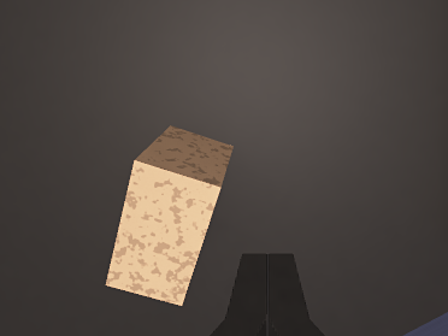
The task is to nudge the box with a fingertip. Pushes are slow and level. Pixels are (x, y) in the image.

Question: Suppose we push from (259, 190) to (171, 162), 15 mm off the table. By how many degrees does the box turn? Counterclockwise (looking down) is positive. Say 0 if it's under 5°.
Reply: 59
